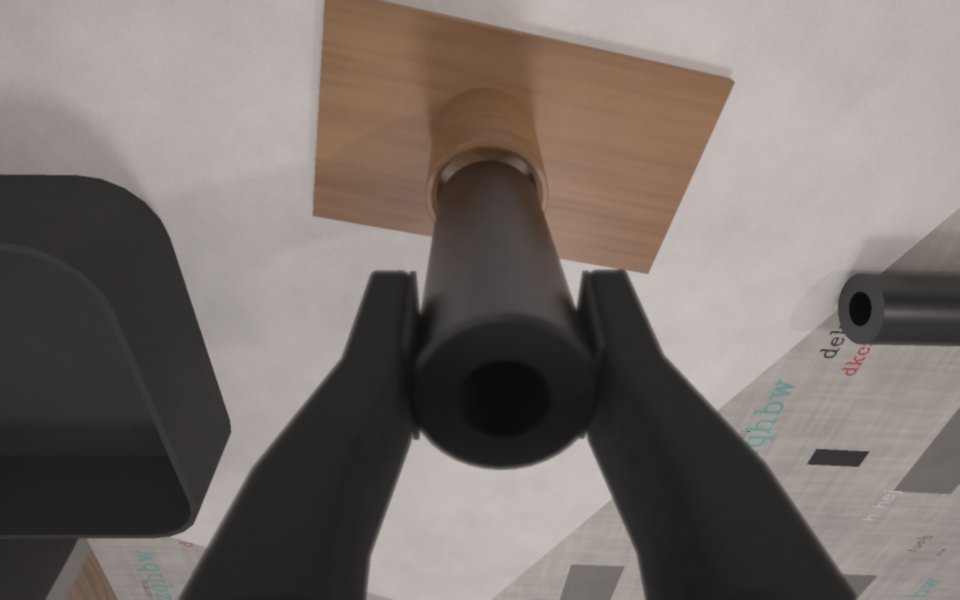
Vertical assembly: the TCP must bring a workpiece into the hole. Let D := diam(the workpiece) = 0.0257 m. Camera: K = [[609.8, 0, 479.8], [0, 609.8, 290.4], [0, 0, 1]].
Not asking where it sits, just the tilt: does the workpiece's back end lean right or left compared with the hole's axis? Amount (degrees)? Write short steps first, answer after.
Leading end at (488, 211)
50 mm back along its center line: (496, 301)
If it were straight, that would be at (495, 342)
The difference has a component of 2.9 px right
At about 5.54 px/mm, that's 2.9 / 5.54 = 0.5 mm
Its back end leans asin(0.5 / 50) = 1° that way, so its leading end points left
So: Right, 1 deg

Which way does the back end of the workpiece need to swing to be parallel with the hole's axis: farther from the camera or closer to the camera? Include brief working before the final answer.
If it were straight, the workpiece would be seen about 29° from end-on
It's seen about 19° from end-on
Its back end leans 29 - 19 = 10° closer to the camera, so its leading end points farther from the camera
So: Farther

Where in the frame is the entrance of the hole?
(487, 198)

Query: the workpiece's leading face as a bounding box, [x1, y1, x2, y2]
[437, 160, 539, 258]

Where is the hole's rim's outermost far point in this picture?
(489, 242)

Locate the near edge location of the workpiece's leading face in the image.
(485, 160)

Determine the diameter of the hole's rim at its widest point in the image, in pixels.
102 px

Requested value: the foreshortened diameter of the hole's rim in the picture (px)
91 px

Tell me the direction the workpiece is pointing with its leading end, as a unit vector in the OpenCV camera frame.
[-0.01, -0.44, 0.90]

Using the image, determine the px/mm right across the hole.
3.9

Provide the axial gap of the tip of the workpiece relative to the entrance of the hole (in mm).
6.3 mm

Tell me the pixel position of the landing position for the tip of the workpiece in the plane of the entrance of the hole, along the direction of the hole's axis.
(487, 199)
